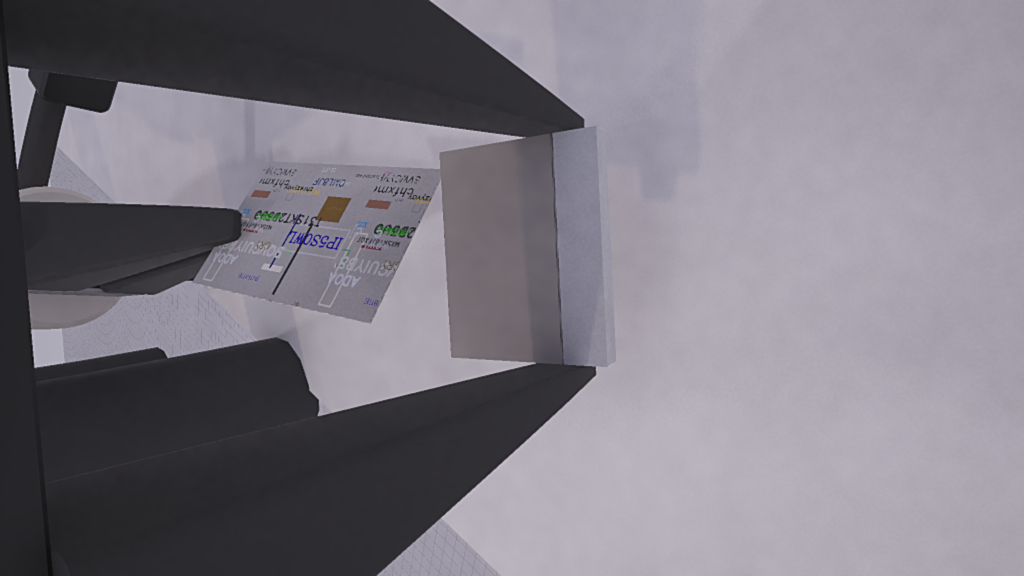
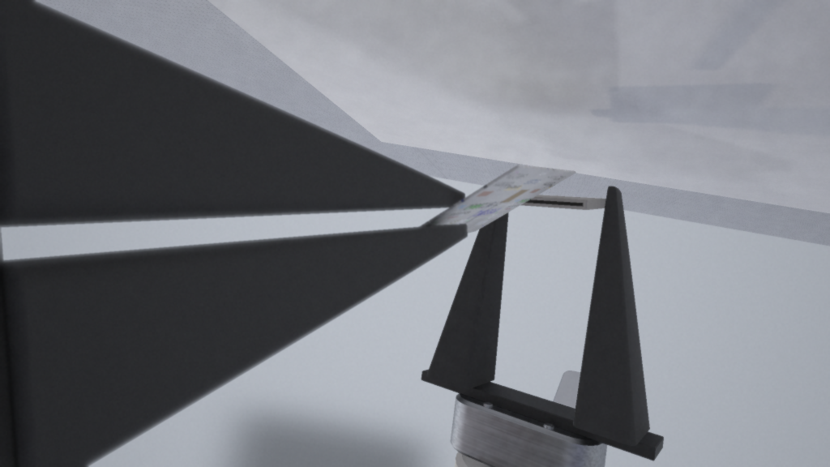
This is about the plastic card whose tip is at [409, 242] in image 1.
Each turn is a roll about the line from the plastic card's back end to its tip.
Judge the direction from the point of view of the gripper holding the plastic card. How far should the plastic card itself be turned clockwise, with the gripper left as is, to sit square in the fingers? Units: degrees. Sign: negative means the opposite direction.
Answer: 26
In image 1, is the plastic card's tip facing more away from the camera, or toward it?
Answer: toward
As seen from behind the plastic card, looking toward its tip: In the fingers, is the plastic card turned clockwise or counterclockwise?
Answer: counterclockwise
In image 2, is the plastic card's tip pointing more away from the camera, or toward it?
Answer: away
